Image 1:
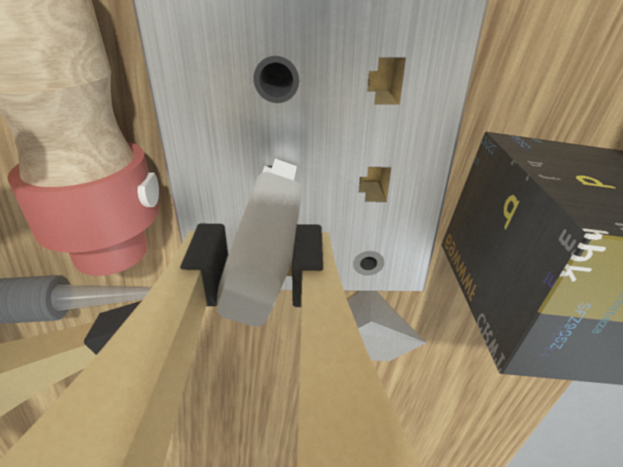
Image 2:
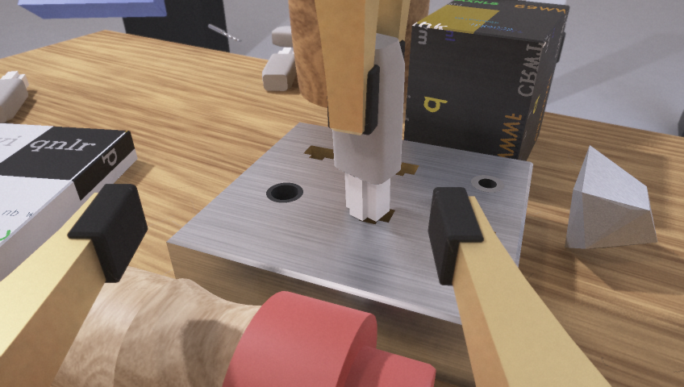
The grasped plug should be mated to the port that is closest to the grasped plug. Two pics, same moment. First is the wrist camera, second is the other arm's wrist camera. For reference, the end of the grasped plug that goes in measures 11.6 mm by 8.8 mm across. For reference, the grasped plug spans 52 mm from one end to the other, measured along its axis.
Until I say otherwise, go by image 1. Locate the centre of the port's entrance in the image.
(279, 183)
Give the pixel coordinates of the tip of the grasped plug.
(280, 179)
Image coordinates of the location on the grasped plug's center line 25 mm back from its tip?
(268, 223)
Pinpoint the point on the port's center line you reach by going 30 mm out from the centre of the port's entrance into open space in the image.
(272, 241)
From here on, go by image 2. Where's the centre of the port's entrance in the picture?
(373, 212)
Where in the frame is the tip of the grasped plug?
(367, 209)
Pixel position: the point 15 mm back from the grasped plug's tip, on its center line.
(367, 167)
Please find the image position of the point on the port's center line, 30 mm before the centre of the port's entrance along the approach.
(376, 121)
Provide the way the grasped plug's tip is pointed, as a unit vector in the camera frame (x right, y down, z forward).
[0.03, 0.81, 0.59]
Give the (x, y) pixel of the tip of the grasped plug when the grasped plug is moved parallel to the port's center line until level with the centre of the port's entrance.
(367, 210)
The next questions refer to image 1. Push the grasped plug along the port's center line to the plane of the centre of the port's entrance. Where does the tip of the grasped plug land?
(280, 178)
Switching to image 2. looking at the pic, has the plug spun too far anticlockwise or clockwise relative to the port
clockwise
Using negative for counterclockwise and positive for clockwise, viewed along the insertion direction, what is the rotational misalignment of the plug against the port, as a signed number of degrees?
+19°
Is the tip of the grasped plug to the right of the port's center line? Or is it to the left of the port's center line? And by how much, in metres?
0.002 m left
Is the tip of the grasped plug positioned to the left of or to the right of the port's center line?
Left
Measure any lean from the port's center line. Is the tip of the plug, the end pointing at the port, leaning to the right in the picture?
Yes
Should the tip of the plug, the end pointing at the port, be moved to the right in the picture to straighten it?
No
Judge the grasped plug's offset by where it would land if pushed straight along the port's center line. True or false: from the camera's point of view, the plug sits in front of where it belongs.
False
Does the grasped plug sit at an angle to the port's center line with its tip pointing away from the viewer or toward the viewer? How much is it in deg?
3° away
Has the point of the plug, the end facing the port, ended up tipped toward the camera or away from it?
Away from it
